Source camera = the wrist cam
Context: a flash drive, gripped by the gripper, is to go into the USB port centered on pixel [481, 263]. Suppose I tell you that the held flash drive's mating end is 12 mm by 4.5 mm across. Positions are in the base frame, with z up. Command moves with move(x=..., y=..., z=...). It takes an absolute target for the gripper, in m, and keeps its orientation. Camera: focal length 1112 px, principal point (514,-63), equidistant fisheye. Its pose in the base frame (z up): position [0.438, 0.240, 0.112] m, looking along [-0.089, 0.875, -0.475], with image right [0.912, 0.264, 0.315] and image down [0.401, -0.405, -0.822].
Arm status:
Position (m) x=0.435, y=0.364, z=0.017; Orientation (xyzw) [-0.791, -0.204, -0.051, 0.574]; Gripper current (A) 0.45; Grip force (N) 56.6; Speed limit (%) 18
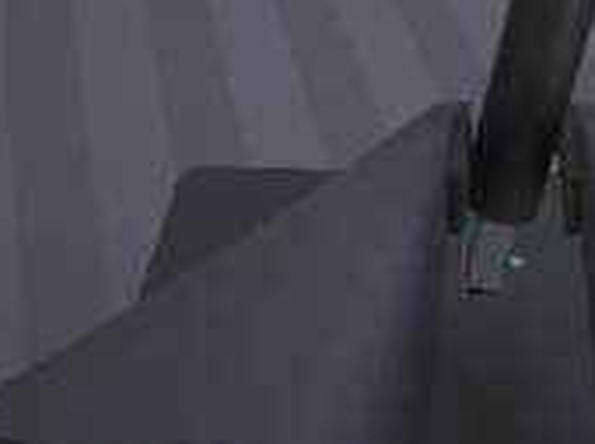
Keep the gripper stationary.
move(x=0.435, y=0.364, z=0.017)
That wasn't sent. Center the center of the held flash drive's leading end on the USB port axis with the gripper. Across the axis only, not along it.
move(x=0.432, y=0.373, z=0.017)
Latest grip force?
56.6 N
